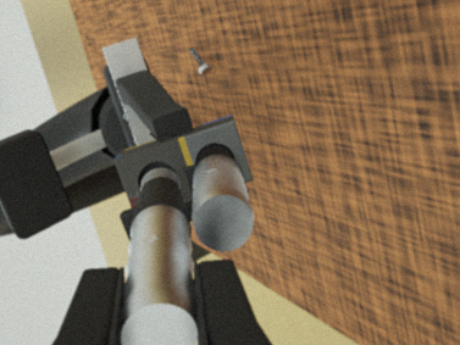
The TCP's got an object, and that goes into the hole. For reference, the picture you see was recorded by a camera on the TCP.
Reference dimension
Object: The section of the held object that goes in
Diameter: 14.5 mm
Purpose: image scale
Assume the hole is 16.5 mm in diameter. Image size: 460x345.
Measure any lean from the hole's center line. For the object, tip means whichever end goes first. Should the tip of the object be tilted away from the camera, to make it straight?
Yes

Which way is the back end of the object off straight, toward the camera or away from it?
Away from the camera, by 6°.

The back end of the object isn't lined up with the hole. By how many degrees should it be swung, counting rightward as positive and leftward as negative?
-6°

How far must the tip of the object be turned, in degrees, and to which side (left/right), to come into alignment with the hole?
6 degrees, right

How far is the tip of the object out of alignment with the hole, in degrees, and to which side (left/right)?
6 degrees, left

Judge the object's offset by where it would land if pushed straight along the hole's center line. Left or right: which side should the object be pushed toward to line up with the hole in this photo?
left

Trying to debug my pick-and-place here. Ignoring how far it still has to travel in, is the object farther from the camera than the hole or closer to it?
Closer
